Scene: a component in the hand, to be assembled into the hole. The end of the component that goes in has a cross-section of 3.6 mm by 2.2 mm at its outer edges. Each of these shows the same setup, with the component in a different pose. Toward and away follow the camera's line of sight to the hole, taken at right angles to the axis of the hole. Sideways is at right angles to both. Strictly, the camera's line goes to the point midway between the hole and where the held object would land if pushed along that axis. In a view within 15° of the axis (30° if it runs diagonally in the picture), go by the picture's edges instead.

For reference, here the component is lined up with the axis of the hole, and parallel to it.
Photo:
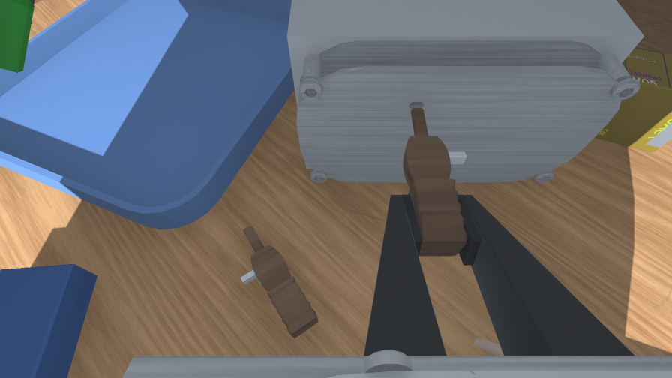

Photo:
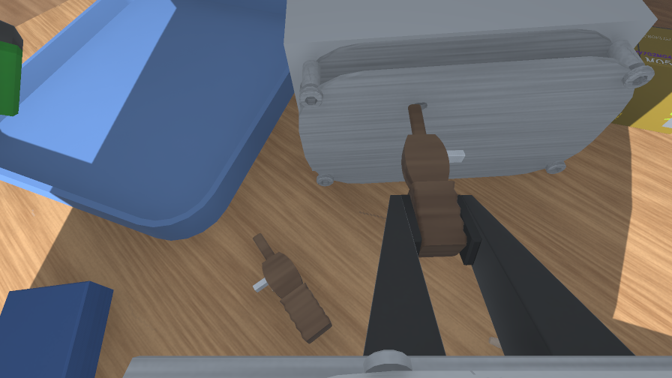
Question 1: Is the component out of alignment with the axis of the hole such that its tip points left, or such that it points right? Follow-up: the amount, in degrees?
right, 1°

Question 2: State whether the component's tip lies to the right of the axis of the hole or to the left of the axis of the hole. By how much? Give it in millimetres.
left, 1.5 mm

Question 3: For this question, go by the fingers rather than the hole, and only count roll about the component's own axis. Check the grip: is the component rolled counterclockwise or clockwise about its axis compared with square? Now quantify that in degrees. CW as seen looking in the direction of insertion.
0°

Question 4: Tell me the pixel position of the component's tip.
(414, 106)

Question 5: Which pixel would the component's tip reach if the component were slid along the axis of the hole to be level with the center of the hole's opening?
(414, 106)

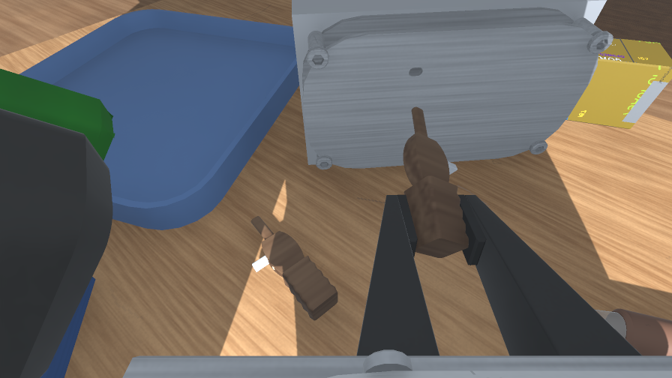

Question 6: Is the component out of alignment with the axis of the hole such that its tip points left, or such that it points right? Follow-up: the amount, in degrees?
right, 9°

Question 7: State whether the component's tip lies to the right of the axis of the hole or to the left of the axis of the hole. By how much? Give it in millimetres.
left, 3.9 mm

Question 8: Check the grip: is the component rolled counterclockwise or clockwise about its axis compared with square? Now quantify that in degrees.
clockwise, 32°

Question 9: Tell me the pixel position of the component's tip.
(417, 110)

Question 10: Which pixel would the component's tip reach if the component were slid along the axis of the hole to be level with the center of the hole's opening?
(405, 81)

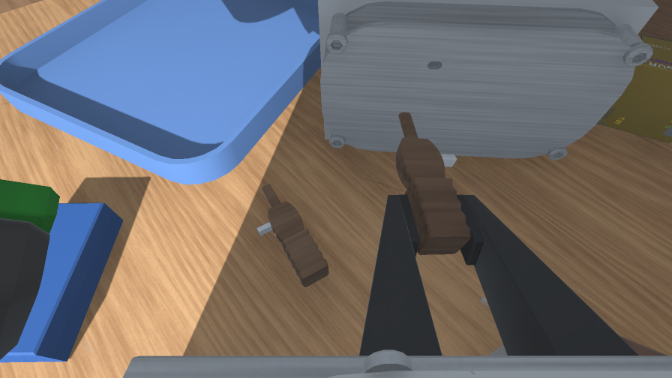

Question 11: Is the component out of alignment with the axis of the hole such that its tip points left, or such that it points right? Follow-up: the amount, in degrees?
left, 9°

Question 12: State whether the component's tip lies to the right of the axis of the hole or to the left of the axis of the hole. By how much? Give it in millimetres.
left, 9.9 mm

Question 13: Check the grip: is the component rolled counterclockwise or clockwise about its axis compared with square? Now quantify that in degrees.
clockwise, 9°

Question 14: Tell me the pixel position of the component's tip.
(404, 115)

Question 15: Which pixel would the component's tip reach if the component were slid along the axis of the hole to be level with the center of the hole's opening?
(402, 78)
